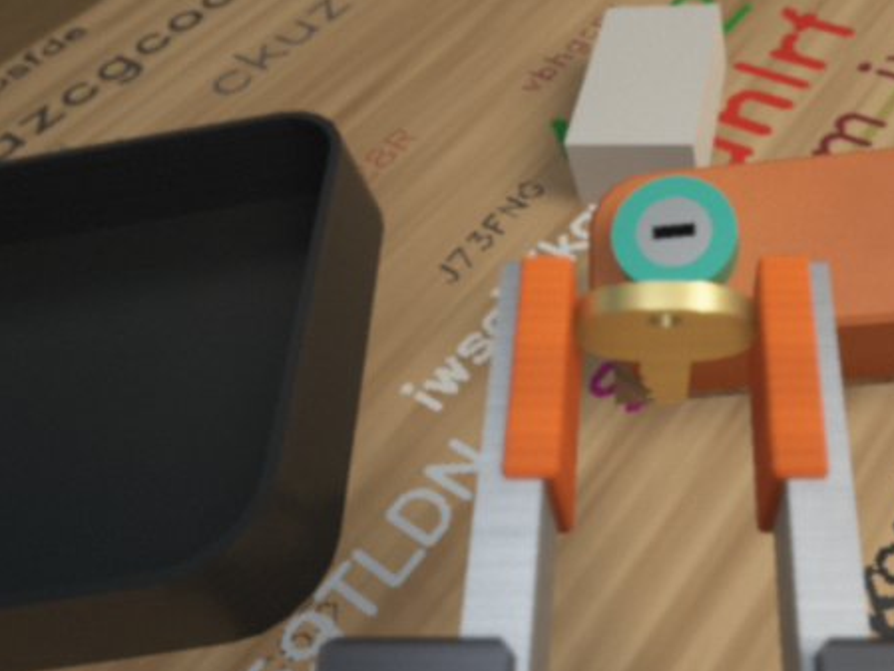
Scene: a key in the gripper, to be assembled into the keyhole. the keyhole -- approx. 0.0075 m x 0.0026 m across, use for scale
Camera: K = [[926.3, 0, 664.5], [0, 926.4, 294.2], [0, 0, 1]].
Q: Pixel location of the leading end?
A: (664, 398)
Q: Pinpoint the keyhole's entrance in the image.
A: (673, 231)
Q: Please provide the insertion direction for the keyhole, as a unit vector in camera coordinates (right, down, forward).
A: [0.13, 0.36, 0.92]
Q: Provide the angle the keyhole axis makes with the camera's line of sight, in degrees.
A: 26
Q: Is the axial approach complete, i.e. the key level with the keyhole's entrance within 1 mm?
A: yes
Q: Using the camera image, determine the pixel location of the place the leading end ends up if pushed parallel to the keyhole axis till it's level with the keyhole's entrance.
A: (664, 398)
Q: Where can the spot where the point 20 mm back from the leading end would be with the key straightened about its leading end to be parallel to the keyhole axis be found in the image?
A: (644, 360)
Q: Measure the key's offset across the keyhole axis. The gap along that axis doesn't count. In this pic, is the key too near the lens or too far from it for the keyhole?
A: Too near
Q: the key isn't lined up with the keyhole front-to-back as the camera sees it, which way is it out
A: forward, toward the camera
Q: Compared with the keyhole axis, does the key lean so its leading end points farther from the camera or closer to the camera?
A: farther
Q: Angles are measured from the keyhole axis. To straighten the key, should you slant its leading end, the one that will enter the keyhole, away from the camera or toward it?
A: toward
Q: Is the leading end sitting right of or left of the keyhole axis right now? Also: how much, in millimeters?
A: 10.9 mm left
